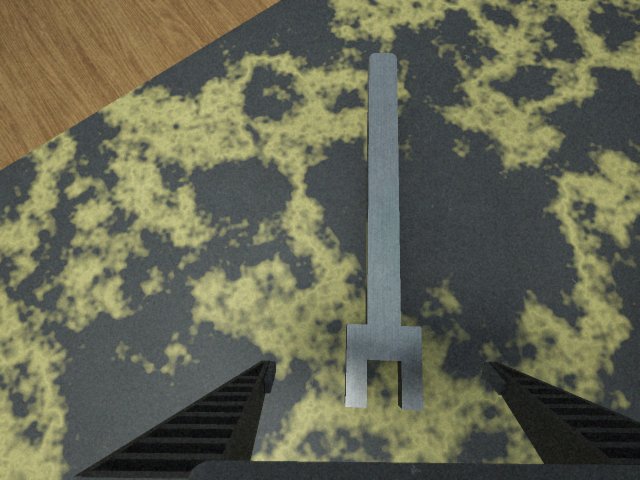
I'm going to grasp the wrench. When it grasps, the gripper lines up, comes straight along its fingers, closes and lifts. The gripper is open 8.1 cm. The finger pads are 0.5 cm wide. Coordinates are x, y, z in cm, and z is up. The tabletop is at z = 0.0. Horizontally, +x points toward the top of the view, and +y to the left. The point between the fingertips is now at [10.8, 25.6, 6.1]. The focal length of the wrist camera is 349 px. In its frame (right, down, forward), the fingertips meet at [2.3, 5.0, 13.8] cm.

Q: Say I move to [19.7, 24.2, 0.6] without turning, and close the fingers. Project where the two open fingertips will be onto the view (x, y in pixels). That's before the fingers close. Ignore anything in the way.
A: [315, 202] and [449, 201]

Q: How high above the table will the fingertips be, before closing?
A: 0.6 cm

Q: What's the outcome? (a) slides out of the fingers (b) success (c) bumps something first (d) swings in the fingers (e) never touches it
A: b
